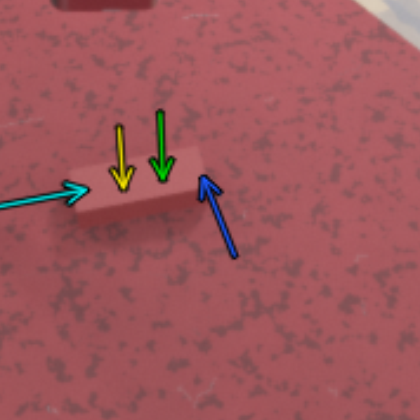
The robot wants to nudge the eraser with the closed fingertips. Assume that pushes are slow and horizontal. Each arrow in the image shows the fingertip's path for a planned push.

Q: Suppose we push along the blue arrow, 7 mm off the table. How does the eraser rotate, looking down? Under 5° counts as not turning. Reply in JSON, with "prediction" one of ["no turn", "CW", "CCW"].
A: {"prediction": "CCW"}
